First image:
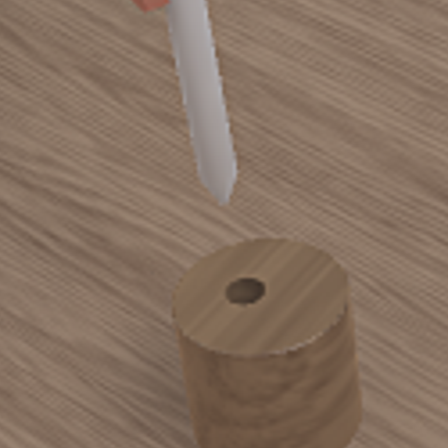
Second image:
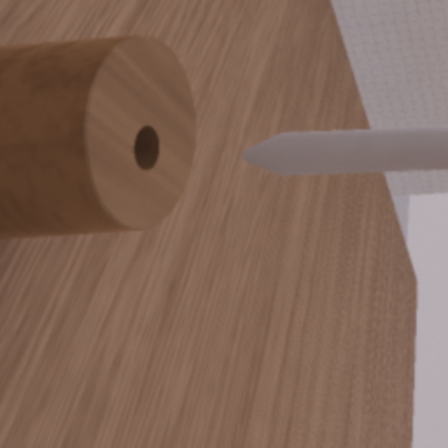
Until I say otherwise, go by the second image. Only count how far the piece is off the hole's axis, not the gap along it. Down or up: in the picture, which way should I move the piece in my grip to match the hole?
up
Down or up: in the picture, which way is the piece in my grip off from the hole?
down
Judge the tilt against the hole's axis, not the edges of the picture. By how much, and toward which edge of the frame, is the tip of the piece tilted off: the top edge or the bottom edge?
2° toward the top edge
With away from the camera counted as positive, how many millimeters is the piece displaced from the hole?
-5.5 mm
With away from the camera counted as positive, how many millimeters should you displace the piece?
5.5 mm
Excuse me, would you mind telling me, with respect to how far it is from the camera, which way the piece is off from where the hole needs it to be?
Too near the camera
